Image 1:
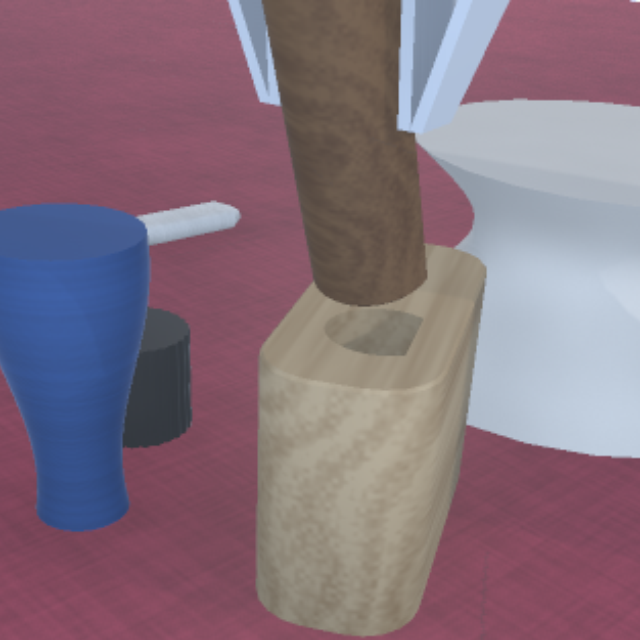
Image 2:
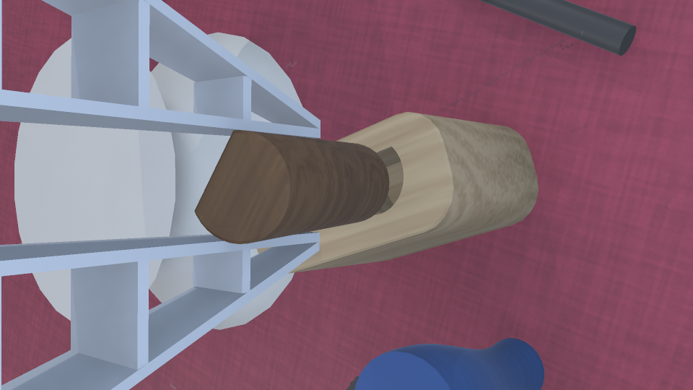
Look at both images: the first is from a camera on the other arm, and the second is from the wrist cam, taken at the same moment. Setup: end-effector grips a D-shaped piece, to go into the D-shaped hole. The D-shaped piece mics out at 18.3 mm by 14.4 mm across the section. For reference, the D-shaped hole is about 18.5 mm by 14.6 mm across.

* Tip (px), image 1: (372, 270)
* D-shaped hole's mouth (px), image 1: (382, 331)
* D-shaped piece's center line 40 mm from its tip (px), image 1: (337, 7)
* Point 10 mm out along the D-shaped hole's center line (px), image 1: (387, 271)
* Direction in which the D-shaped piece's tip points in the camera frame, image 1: [0.13, 0.66, 0.74]
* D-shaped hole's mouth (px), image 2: (372, 177)
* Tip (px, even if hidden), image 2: (352, 183)
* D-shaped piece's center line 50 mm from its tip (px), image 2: (248, 186)
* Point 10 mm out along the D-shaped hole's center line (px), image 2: (346, 176)
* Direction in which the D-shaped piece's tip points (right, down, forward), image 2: [0.35, -0.03, 0.94]
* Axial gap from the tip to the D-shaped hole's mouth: 10 mm
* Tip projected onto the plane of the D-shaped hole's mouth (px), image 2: (378, 183)
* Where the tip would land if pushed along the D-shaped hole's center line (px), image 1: (367, 332)
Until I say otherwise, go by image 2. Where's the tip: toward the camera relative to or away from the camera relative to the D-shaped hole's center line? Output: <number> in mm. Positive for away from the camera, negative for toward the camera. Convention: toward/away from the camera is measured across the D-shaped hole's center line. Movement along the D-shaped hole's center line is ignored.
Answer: -2
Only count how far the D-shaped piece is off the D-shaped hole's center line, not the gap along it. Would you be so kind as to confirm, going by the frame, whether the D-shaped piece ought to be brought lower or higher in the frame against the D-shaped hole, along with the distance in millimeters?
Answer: Higher, 1 mm
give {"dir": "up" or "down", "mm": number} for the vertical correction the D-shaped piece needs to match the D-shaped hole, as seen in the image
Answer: {"dir": "up", "mm": 1}
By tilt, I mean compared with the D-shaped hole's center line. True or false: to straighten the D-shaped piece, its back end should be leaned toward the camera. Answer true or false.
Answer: false
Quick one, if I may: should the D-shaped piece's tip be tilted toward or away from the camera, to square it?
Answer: Toward
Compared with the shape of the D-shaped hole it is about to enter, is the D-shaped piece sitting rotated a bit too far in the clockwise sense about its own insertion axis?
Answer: No
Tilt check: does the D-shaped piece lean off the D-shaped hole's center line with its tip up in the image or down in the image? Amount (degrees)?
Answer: Up, 0.8 degrees
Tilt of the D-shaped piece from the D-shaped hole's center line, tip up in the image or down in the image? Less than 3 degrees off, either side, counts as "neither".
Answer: neither
